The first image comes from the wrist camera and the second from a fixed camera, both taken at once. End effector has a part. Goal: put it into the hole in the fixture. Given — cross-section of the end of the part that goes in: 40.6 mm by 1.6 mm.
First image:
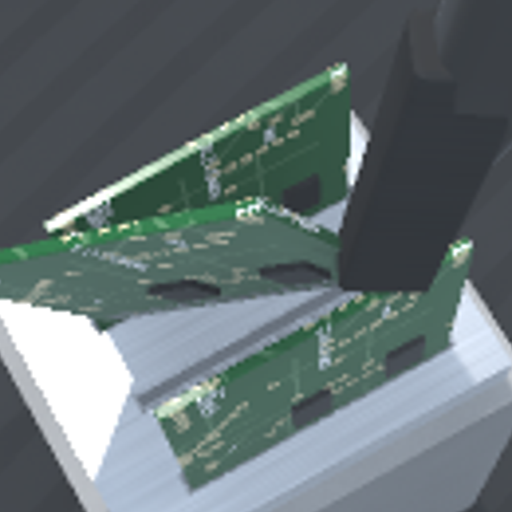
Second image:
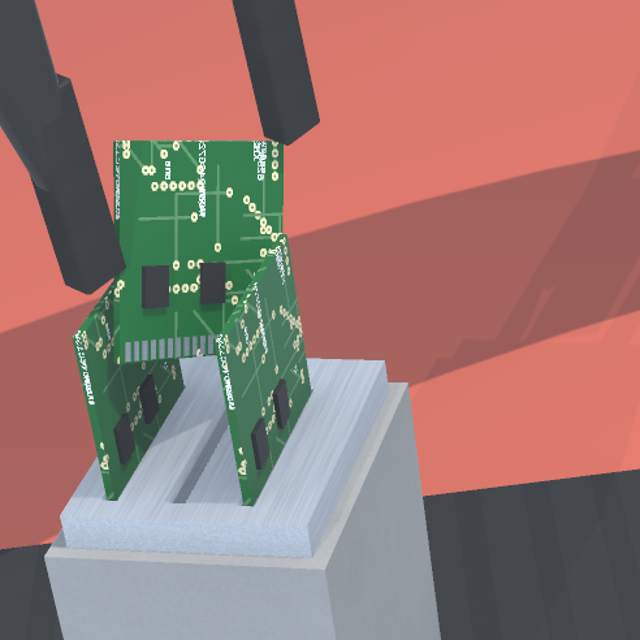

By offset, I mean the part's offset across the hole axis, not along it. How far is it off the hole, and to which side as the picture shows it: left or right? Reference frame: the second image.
0.8 mm to the right
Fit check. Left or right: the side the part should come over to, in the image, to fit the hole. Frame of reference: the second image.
Left
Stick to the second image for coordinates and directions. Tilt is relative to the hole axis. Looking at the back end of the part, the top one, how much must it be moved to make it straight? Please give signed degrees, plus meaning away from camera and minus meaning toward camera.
-23°
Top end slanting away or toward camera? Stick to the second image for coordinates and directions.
away
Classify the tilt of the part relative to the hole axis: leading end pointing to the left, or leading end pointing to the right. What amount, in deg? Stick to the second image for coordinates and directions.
10° left
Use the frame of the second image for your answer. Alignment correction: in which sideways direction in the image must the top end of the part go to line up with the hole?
Left
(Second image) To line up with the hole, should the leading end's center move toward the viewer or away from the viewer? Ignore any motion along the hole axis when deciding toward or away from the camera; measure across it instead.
Toward
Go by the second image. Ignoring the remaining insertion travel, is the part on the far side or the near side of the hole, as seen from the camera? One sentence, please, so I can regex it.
It is on the far side.
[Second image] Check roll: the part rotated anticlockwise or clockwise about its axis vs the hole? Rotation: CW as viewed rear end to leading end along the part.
Clockwise
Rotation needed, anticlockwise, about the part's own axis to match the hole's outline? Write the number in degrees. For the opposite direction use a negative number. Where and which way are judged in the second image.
28
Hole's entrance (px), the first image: (270, 329)
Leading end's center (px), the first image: (248, 293)
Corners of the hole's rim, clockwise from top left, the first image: (135, 396), (393, 253), (401, 266), (143, 410)
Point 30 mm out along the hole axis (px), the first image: (258, 247)
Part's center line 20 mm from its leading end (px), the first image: (171, 270)
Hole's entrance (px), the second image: (212, 441)
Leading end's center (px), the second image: (201, 356)
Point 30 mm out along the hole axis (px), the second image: (187, 305)
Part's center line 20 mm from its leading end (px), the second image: (201, 250)
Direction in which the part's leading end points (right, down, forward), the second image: [-0.03, 0.99, 0.13]
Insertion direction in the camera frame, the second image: [0.06, 0.85, 0.52]
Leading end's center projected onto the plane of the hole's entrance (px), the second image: (215, 434)
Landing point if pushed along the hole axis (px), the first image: (256, 338)
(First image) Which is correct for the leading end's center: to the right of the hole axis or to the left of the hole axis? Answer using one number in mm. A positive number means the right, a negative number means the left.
-2.1
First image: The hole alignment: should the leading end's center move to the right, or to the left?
Right
